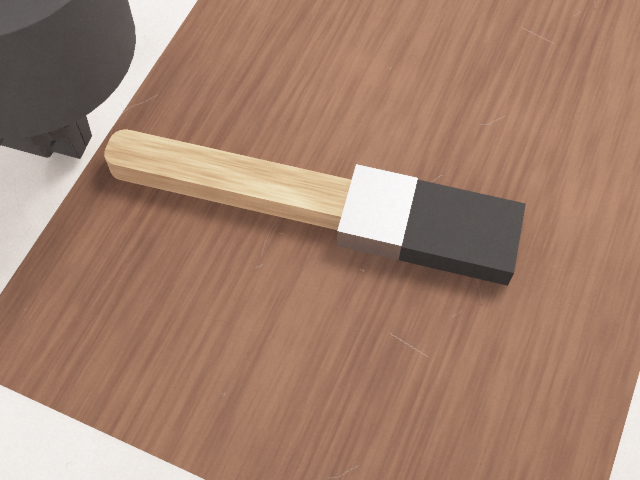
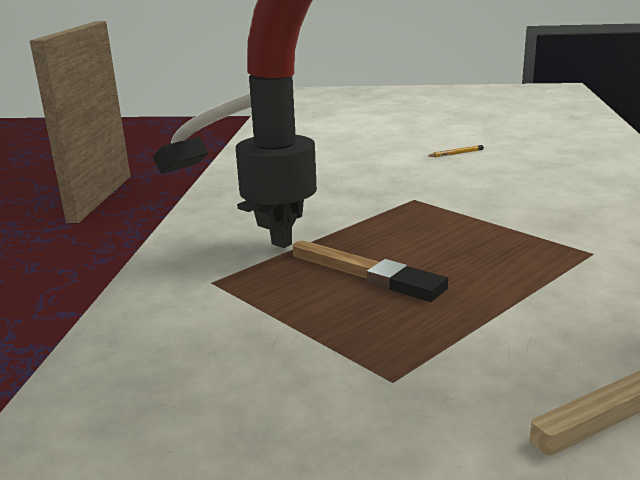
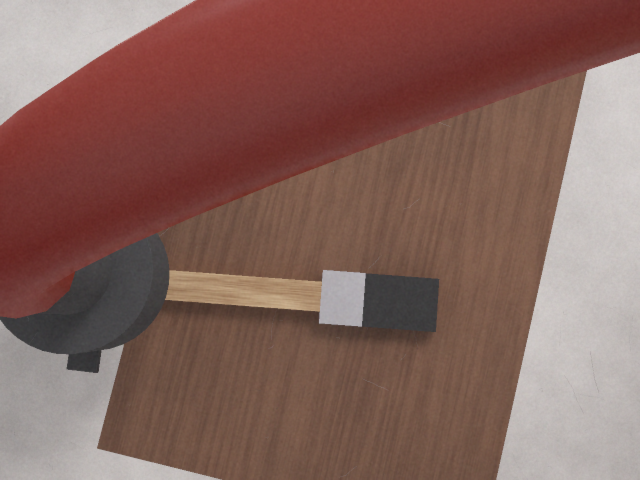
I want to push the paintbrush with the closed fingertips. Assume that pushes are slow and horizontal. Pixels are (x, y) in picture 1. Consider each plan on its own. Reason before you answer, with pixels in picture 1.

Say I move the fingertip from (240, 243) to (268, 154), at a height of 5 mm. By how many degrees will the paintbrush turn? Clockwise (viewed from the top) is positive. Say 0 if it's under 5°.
Center of mass: (334, 202)
Looking along the push, its line passes 33 mm left of the center of mass.
Pushing on the left turns it clockwise.
Answer: 22

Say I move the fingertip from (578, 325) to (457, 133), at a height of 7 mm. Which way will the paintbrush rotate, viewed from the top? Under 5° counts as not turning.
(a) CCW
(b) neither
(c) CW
Center of mass: (334, 202)
Looking along the push, its line passes 62 mm right of the center of mass.
Pushing on the right turns it counterclockwise.
Answer: a

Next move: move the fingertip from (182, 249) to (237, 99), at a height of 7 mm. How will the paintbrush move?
Center of mass: (334, 202)
Looking along the push, its line passes 54 mm left of the center of mass.
Pushing on the left turns it clockwise.
Answer: It slides, and turns clockwise by about 30° (seen from above).
